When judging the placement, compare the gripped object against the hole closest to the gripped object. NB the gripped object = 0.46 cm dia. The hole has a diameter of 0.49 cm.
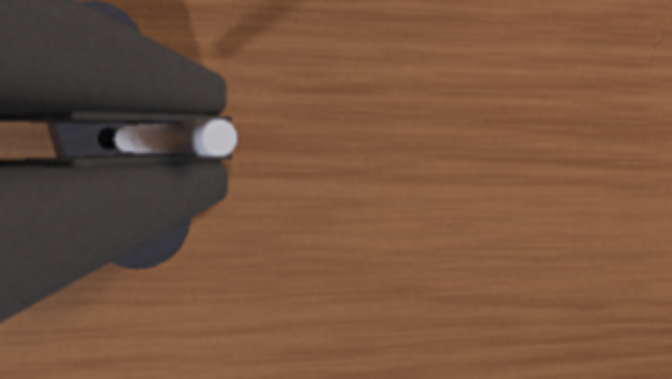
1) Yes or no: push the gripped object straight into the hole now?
Yes. It's lined up and straight, so guide it straight in.
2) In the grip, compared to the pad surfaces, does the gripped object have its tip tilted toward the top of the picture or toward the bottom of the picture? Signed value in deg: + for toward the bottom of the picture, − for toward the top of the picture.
0
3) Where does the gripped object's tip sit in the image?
(127, 139)
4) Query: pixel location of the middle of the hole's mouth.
(108, 138)
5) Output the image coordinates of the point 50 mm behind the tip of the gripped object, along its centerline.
(203, 138)
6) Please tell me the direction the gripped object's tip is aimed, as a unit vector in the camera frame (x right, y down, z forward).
[-0.23, 0.00, 0.97]
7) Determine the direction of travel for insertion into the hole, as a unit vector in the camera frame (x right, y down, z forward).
[-0.23, -0.01, 0.97]
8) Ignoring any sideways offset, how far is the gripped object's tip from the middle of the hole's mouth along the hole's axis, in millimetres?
Unclear when looking along the axis: probably 10 to 31 mm. A side view would settle it.
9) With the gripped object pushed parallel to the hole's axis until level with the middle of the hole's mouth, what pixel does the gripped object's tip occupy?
(109, 138)
